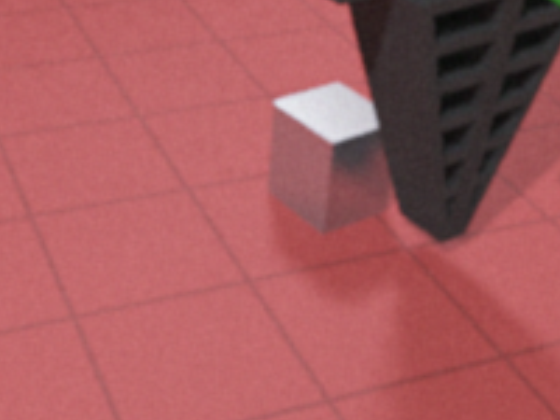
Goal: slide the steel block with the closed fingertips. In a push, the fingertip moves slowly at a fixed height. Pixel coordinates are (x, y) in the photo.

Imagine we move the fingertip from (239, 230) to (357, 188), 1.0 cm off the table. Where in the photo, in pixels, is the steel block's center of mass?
(330, 157)

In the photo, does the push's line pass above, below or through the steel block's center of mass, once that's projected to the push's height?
Below it

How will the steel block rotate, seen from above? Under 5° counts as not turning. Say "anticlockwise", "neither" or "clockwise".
anticlockwise
